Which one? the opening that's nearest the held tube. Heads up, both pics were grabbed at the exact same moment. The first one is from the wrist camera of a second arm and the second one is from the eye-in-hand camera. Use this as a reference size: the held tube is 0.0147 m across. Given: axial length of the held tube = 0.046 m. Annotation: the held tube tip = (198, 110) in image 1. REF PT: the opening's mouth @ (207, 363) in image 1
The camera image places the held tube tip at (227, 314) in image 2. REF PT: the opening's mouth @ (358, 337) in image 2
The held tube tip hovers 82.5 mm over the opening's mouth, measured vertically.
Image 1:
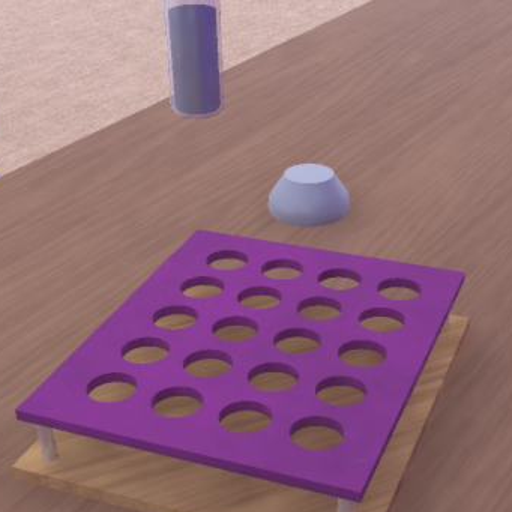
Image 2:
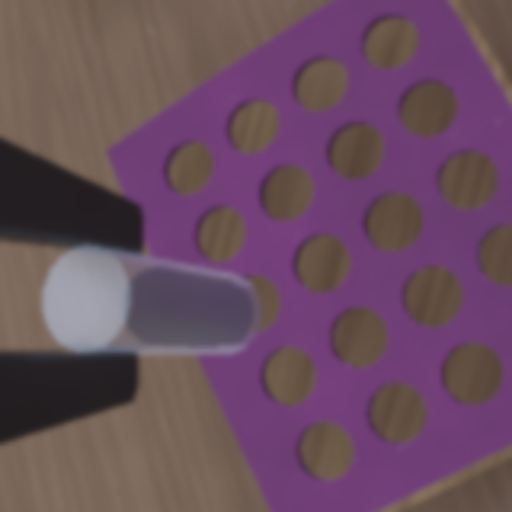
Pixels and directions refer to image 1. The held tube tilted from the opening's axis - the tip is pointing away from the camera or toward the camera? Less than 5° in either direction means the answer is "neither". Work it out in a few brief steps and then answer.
If it were straight, the held tube would be seen about 71° from end-on
It's seen about 71° from end-on
Its back end leans 71 - 71 = 0°
Answer: neither
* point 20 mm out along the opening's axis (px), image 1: (204, 309)
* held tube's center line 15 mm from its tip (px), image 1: (194, 54)
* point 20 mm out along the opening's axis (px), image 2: (334, 334)
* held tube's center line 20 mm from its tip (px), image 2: (175, 308)
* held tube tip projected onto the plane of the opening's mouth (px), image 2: (360, 329)
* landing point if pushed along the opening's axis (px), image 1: (213, 361)
